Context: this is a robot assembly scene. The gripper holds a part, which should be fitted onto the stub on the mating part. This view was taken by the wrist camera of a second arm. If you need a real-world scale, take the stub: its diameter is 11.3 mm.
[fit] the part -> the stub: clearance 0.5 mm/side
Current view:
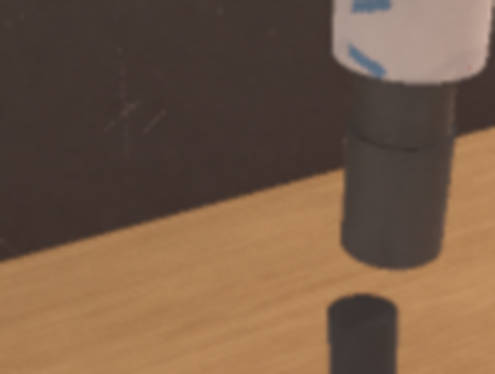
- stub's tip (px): (362, 310)
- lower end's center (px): (391, 244)
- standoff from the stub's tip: 7 mm
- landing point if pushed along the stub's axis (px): (390, 282)

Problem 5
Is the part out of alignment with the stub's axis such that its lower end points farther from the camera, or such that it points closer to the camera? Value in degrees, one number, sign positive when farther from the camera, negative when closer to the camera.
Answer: 4

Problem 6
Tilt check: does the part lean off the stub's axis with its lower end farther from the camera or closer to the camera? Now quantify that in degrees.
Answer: farther, 4°

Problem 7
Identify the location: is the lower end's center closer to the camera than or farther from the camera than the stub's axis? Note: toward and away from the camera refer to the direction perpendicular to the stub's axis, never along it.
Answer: farther

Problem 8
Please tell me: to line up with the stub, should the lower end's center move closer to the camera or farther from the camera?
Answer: closer

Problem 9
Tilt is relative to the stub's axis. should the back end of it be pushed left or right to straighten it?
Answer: left

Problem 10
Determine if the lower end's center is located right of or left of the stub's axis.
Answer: right
